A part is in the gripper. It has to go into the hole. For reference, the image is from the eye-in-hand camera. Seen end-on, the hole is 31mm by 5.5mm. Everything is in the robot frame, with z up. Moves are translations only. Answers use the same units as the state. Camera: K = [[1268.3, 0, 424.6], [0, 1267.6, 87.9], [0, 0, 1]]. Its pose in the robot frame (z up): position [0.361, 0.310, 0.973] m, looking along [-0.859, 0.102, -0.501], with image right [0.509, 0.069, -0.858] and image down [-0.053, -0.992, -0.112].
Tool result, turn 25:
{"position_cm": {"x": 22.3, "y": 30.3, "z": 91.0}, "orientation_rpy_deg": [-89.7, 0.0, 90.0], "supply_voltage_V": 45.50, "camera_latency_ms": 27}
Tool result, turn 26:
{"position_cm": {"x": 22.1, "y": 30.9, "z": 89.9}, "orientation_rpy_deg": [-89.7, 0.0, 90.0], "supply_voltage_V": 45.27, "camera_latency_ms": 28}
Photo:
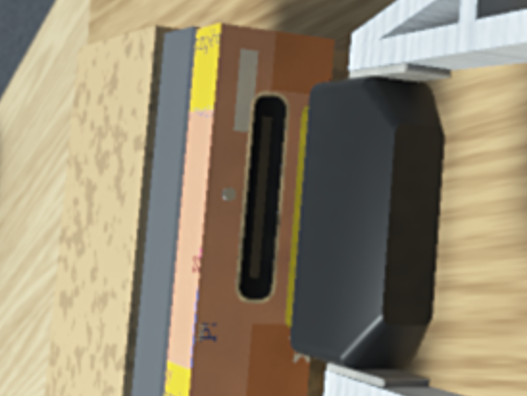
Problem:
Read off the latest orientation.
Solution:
[-89.7, 0.0, 90.0]
